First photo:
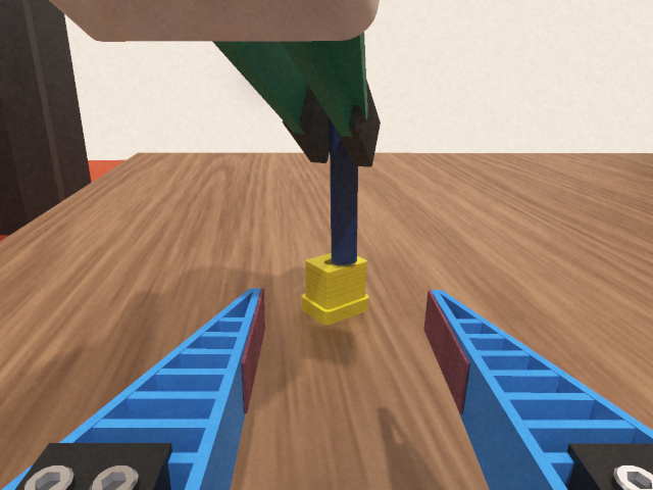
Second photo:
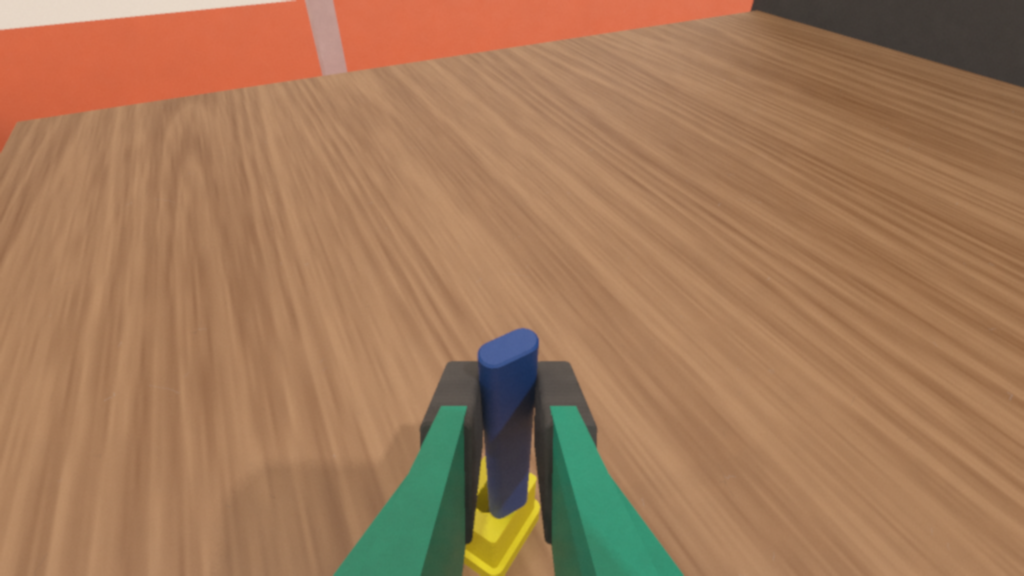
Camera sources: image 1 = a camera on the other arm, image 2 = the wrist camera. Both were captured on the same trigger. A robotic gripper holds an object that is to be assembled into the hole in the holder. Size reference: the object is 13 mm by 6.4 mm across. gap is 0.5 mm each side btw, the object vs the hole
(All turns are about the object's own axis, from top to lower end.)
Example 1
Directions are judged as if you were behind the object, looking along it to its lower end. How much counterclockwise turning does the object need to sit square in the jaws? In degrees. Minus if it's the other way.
-30
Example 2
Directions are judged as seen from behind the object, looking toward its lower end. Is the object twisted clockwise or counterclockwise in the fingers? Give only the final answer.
Counterclockwise
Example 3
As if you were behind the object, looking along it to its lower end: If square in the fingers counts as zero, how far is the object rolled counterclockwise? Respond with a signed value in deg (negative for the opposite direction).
30
